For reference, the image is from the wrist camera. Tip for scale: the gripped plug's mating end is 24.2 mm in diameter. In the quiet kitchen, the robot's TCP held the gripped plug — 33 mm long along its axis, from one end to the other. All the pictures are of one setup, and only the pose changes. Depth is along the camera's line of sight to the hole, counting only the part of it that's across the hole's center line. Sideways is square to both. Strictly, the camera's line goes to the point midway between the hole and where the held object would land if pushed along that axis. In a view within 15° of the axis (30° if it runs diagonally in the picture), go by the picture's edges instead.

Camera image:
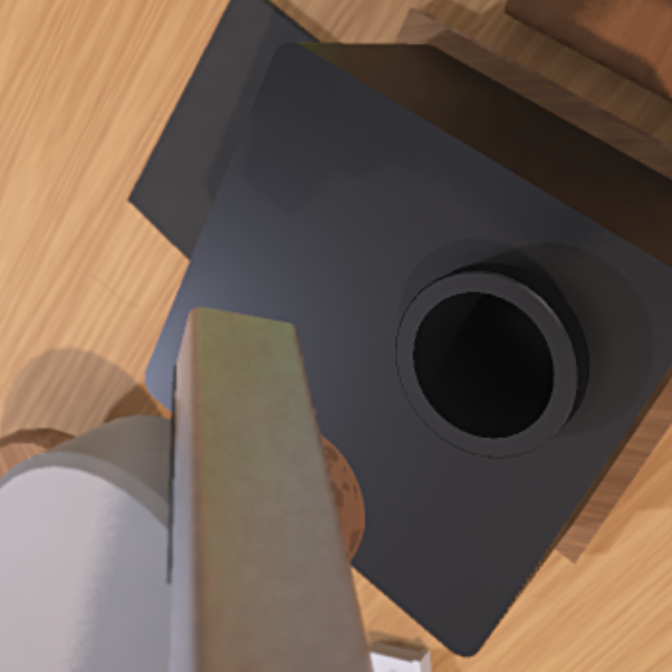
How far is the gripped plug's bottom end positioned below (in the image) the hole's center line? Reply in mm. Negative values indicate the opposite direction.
0.0
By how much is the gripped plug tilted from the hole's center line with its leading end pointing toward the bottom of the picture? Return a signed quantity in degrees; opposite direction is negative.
0.0
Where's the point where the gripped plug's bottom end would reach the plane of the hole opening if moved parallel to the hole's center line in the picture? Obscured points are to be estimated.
(480, 365)
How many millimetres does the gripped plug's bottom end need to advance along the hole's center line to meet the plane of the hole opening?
56.4 mm

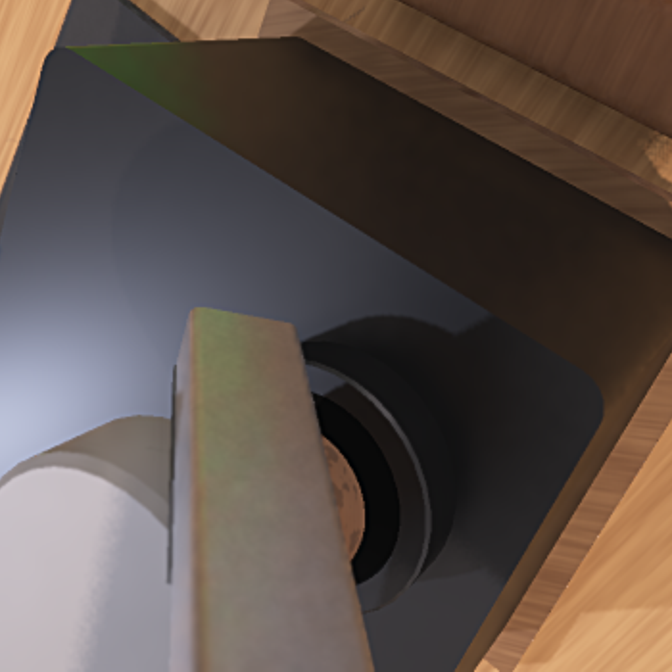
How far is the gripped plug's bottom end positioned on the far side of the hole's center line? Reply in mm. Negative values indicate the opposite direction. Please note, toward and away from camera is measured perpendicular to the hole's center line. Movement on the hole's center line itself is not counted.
+0.1
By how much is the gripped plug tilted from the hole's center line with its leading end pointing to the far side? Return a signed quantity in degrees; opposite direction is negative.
+1.9
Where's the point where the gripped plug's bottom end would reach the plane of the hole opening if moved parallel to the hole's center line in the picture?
(306, 489)
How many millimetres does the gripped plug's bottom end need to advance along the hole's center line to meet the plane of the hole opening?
2.5 mm

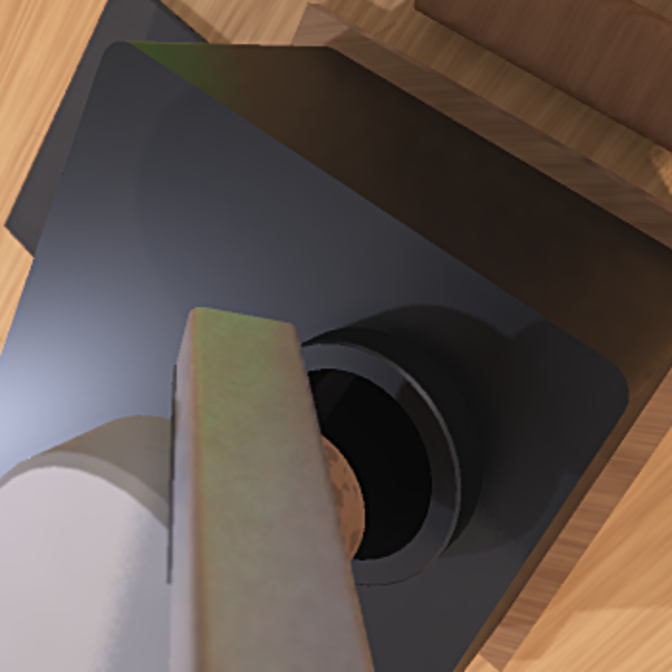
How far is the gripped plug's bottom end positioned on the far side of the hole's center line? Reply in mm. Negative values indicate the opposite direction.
-0.1
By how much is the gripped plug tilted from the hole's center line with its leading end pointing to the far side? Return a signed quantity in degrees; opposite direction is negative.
-0.5
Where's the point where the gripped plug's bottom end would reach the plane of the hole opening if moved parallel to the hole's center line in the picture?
(342, 464)
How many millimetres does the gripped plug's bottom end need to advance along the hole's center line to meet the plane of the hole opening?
11.0 mm

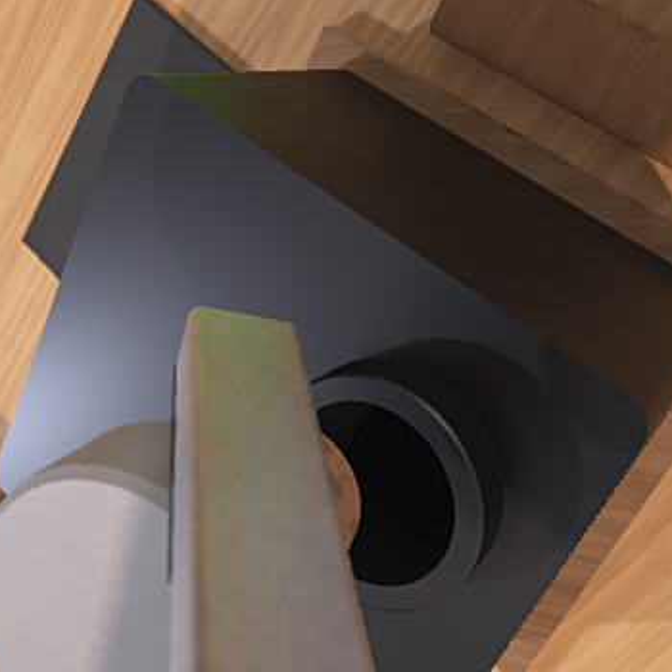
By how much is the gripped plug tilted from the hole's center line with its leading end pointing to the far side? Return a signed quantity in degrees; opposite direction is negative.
+3.2
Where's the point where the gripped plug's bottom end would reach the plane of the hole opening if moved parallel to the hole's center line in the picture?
(348, 449)
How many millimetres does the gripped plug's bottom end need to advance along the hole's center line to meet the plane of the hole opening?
14.1 mm

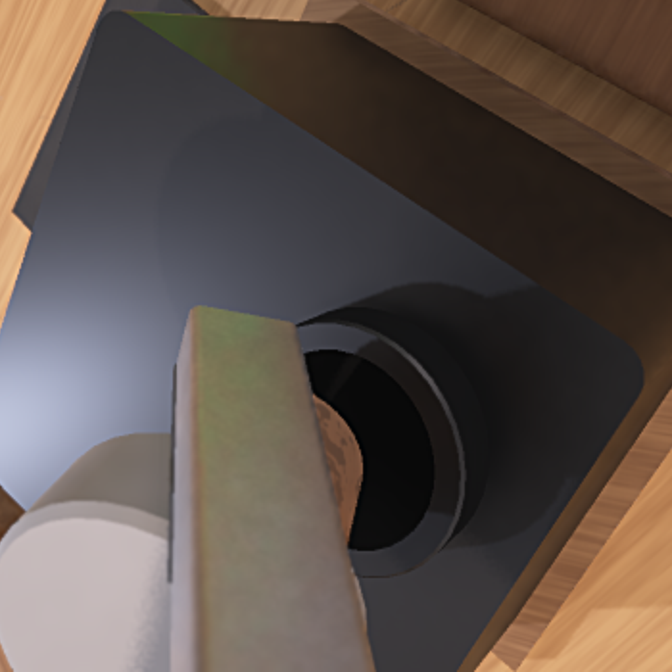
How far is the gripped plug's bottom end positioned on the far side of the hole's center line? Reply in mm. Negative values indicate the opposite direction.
+2.4
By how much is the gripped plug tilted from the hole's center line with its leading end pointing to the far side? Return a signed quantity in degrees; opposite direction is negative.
+0.3
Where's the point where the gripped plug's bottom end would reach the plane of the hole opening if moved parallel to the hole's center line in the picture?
(314, 435)
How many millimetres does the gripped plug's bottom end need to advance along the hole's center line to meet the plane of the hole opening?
5.8 mm

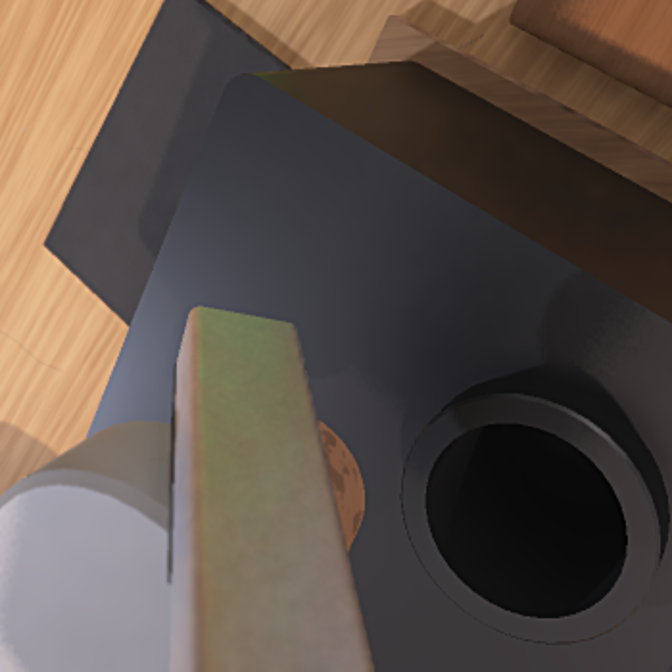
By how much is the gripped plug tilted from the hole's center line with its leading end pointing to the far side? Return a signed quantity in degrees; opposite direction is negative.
-3.2
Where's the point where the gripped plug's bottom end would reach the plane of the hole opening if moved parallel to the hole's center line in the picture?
(351, 432)
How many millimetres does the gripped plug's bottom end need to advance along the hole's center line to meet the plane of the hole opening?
15.4 mm

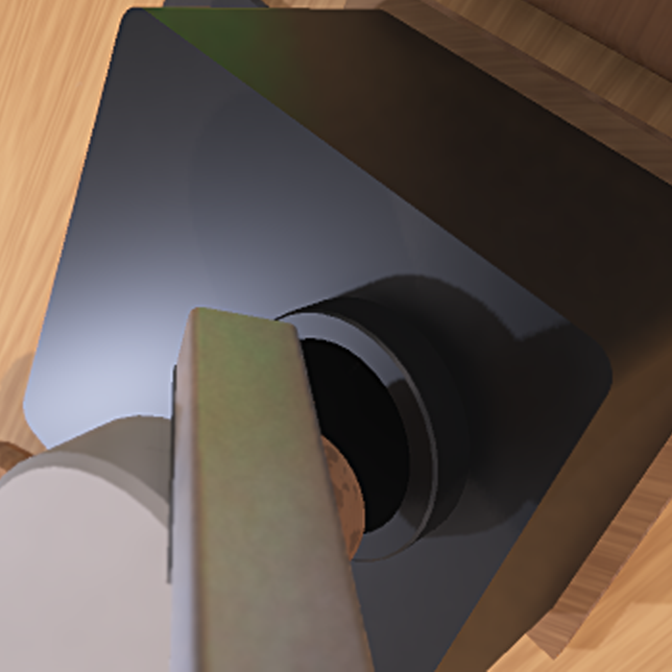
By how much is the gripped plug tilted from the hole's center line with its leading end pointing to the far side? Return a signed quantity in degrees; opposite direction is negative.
+8.4
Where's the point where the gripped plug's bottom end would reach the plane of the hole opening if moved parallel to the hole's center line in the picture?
(340, 473)
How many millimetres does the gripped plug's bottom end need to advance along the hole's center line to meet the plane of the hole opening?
8.2 mm
